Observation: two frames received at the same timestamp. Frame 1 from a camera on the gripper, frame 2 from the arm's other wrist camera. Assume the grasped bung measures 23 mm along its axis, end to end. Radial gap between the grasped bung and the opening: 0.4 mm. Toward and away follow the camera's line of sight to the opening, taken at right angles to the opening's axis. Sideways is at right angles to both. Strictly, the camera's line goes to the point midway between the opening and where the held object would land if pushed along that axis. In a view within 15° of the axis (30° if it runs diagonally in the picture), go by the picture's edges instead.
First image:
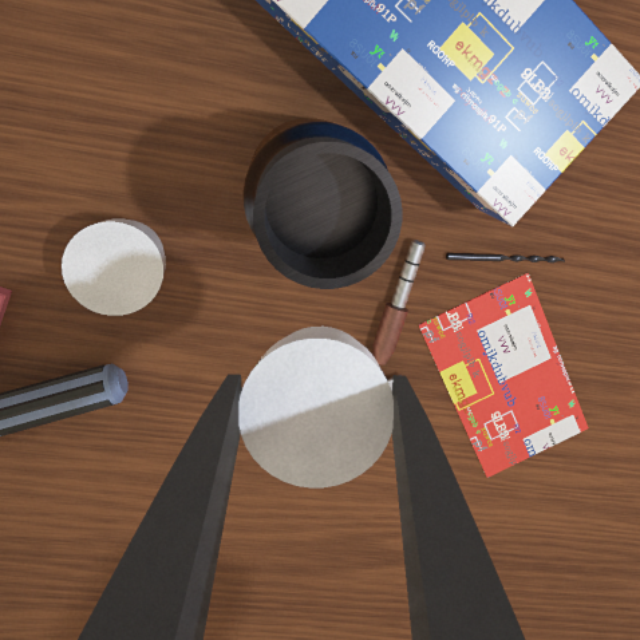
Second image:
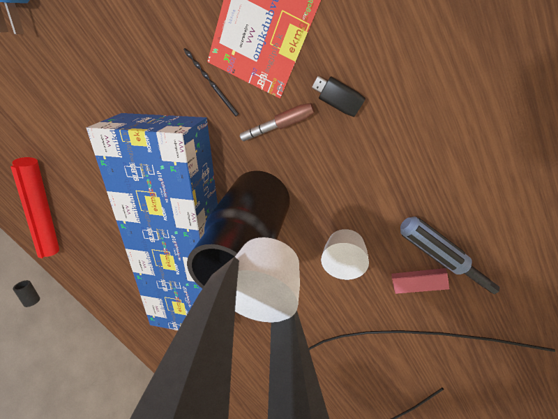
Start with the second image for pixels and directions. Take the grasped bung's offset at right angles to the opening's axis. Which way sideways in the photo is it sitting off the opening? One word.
right
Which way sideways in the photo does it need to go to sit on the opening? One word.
left
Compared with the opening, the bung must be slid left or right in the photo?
Left
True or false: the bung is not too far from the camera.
True
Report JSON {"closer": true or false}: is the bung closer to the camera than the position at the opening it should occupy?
{"closer": true}
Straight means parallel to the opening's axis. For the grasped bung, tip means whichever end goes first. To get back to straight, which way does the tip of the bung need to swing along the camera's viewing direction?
Away from the camera
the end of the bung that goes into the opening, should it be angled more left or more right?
right
